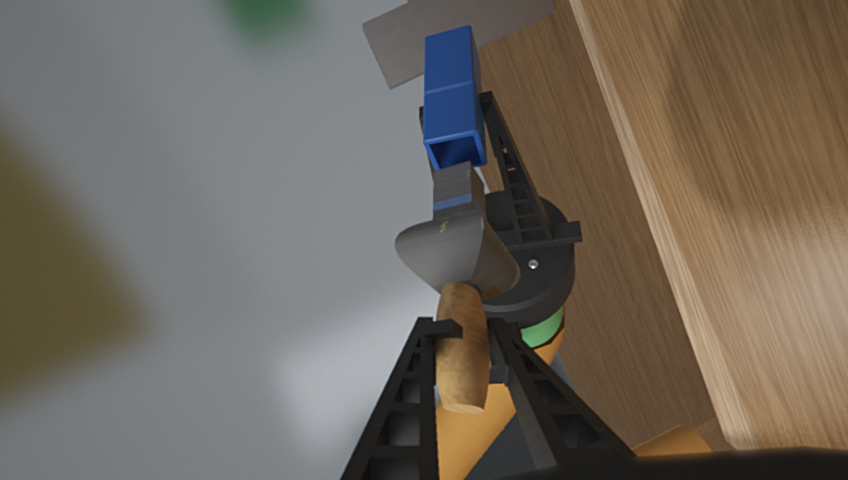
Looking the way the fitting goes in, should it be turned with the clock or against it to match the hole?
With it
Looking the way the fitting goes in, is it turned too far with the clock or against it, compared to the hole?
Against it
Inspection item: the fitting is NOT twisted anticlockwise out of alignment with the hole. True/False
False
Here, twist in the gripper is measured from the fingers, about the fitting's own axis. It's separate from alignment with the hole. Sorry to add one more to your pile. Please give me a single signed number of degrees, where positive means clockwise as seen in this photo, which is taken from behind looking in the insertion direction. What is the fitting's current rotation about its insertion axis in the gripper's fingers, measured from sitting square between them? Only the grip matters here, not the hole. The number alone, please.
-27.9
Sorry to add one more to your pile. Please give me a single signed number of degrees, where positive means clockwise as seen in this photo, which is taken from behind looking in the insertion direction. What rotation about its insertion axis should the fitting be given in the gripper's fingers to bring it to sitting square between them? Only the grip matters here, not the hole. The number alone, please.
27.9
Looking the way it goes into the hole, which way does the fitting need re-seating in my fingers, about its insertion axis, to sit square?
Clockwise
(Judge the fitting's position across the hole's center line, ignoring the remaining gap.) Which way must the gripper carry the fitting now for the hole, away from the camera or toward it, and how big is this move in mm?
Toward the camera, 5 mm.
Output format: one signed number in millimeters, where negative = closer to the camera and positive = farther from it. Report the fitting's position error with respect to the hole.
5
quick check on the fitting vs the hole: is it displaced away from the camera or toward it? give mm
away from the camera, 5 mm
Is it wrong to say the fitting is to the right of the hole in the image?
No
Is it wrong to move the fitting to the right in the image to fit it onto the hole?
Yes
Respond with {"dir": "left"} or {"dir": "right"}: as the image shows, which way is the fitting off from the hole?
{"dir": "right"}
